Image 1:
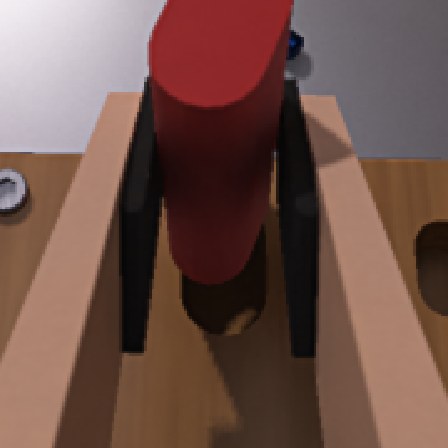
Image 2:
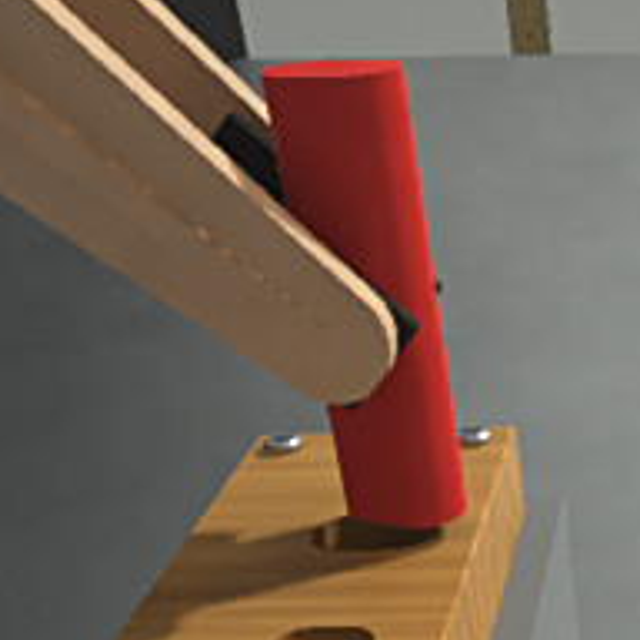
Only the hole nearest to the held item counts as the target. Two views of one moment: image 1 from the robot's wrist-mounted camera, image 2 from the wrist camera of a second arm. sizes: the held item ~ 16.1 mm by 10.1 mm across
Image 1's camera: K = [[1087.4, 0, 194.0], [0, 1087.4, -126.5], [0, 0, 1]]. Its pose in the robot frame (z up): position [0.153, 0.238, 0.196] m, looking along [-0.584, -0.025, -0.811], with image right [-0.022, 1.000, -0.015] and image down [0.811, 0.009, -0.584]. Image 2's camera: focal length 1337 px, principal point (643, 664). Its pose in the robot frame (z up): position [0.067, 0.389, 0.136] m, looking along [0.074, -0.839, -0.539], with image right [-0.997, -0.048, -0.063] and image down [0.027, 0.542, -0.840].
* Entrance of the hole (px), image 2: (375, 531)
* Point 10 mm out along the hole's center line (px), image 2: (361, 458)
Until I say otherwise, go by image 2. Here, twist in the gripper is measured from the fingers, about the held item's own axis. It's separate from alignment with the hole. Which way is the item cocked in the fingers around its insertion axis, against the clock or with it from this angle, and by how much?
With the clock, 22°
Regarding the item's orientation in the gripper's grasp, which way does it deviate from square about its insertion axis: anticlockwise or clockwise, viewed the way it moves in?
Clockwise
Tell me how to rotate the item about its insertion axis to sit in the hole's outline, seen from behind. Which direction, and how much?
Counterclockwise, 22 degrees
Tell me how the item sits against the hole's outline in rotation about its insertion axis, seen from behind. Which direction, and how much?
Clockwise, 22 degrees
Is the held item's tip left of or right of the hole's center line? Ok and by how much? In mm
Right, 4.5 mm
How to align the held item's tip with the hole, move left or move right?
Left
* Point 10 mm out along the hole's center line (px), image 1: (224, 238)
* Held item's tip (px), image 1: (219, 218)
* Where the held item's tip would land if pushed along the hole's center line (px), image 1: (219, 226)
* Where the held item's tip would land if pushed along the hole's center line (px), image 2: (410, 528)
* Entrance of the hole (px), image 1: (223, 263)
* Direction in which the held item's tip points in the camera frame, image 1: [0.02, 0.58, 0.81]
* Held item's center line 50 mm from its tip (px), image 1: (221, 26)
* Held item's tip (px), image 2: (407, 506)
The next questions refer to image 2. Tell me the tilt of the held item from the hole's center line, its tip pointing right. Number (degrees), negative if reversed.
0
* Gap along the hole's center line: 3.0 mm
